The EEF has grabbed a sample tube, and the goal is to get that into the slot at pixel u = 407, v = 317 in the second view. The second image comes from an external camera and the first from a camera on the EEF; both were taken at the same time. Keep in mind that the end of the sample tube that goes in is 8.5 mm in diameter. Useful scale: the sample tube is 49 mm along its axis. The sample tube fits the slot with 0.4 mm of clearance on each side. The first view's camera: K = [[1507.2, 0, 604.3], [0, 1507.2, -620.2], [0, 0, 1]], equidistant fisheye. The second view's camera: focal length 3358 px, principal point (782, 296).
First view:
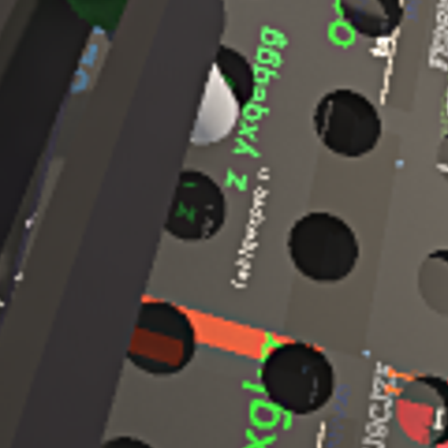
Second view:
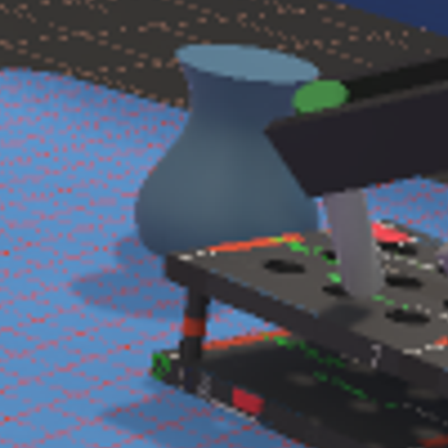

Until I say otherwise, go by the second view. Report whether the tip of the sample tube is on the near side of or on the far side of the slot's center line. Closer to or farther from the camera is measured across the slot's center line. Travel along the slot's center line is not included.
Far side

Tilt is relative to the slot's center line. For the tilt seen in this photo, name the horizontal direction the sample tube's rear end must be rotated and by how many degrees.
Right, 16°

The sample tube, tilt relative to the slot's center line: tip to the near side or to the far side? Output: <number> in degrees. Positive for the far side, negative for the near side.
25

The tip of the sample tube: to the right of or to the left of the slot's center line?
Left

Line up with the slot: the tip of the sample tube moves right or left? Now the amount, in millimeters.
Right, 9.5 mm

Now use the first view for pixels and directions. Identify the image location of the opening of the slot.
(190, 205)

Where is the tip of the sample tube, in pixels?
(204, 113)

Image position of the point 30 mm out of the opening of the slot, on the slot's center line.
(272, 152)

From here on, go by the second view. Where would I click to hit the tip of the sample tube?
(364, 286)

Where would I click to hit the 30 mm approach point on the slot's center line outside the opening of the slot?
(428, 176)

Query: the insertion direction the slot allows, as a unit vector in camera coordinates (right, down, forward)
[-0.17, 0.95, 0.27]

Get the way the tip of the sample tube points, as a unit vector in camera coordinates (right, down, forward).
[0.09, 0.75, 0.66]

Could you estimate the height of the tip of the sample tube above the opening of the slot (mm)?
3.5 mm

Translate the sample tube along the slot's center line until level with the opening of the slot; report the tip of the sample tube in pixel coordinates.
(362, 302)

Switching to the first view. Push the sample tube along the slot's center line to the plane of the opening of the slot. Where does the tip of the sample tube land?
(196, 120)
